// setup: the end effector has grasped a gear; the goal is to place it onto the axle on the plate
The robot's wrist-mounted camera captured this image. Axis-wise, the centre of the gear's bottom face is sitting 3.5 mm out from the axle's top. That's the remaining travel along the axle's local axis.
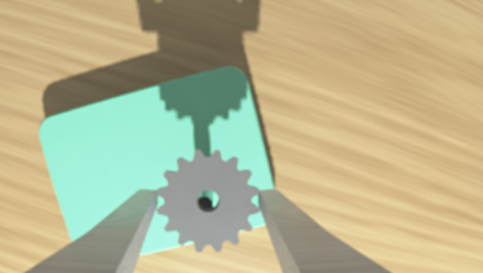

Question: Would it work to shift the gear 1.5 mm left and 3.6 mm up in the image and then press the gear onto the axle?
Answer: Not yet. That move goes the wrong way. Swing the gear's back end 10.2° down in the image, pivoting on its leading end. Move the gear 1.5 mm left and 3.6 mm down in the image. Then push it straight on.
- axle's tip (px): [204, 205]
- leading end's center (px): [207, 198]
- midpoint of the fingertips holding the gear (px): [207, 195]
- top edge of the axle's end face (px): [204, 196]
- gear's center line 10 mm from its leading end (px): [207, 200]
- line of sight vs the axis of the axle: 15.3°
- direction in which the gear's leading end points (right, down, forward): [0.00, 0.07, 1.00]
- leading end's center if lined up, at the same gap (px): [204, 207]
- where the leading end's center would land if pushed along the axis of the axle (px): [208, 196]
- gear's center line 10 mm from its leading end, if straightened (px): [207, 205]
